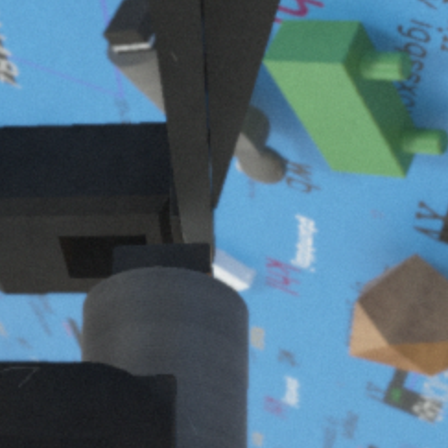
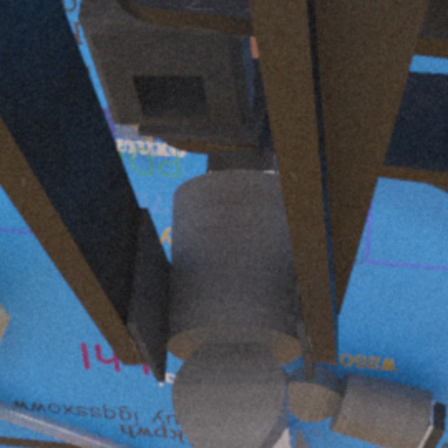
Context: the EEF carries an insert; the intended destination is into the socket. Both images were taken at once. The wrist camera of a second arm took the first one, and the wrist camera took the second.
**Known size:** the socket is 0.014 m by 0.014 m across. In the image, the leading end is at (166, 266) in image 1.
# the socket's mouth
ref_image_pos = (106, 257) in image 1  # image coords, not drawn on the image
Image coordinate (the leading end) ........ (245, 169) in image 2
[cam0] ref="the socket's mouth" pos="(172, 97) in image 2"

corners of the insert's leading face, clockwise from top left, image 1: (116, 245), (208, 242), (214, 286), (128, 289)
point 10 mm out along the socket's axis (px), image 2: (167, 137)
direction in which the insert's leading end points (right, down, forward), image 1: [0.00, -0.82, 0.57]
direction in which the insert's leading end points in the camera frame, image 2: [0.00, -0.88, 0.47]
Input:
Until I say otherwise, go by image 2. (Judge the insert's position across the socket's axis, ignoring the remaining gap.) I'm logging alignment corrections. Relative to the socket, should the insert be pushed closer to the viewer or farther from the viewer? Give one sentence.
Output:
It should be pushed closer to the viewer.
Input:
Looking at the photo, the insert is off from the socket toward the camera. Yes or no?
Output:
No
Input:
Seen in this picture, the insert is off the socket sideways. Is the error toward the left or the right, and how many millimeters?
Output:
Toward the right, 16.1 mm
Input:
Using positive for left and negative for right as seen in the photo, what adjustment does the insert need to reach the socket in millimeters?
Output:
+16.1 mm
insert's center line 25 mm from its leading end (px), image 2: (239, 275)
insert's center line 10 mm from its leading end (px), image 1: (165, 328)
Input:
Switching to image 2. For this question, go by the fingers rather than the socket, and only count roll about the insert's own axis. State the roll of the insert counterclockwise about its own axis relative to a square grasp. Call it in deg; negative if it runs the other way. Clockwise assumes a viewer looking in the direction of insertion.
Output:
0
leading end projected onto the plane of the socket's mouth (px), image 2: (247, 129)
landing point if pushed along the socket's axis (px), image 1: (167, 208)
